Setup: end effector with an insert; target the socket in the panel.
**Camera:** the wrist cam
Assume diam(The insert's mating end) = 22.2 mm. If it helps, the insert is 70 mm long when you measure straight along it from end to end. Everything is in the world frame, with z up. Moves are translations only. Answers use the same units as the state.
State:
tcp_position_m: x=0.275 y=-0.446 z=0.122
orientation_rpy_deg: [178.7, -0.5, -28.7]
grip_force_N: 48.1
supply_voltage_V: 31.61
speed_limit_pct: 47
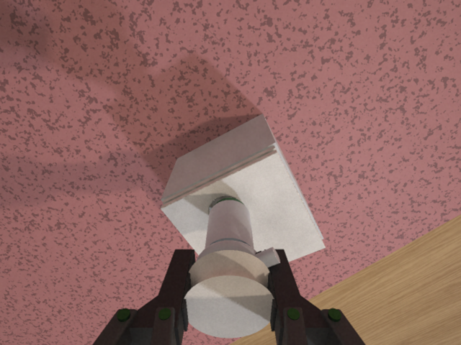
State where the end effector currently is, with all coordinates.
x=0.275 y=-0.446 z=0.122
